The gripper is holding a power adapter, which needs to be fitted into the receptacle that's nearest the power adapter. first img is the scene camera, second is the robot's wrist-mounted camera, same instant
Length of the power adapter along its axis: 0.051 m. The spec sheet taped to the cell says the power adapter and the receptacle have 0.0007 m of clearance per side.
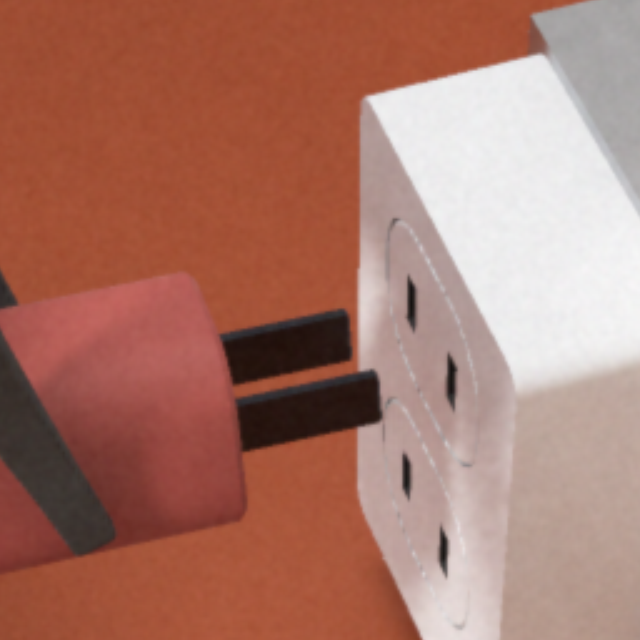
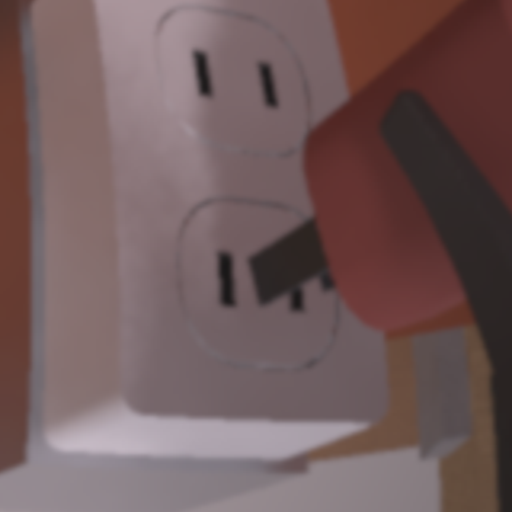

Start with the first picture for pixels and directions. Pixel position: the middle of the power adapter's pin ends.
(364, 364)

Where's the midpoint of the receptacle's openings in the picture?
(431, 342)

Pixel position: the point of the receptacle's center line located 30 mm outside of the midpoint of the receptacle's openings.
(182, 409)

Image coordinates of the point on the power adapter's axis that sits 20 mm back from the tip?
(192, 401)

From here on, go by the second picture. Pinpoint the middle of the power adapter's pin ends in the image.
(287, 276)

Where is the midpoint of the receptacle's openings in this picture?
(261, 282)

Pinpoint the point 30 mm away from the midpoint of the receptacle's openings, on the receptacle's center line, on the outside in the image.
(403, 186)

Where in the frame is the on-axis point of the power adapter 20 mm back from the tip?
(394, 210)

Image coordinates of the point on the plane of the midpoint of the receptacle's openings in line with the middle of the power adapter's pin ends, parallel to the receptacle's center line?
(247, 301)

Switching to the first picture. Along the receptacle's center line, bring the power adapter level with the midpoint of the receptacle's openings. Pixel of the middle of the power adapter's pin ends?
(440, 343)

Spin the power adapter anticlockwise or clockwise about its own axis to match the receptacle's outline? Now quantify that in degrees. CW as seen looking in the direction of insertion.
13.6° clockwise

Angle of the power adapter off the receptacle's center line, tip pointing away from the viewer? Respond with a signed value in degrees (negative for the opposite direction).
-3.5

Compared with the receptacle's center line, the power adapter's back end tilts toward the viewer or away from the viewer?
Away

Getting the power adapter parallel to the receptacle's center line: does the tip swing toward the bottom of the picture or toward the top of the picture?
Up

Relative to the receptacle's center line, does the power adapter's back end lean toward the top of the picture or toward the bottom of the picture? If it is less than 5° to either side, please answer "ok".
ok

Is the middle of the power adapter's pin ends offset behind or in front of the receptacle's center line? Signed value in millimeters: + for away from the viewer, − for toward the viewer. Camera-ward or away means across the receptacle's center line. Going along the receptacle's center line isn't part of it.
-4.0

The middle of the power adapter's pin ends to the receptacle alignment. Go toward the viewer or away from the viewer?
Away

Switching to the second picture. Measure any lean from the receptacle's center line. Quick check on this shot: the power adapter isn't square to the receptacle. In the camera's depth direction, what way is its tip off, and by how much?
Toward the camera, 4.3°

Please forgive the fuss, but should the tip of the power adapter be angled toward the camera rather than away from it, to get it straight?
No
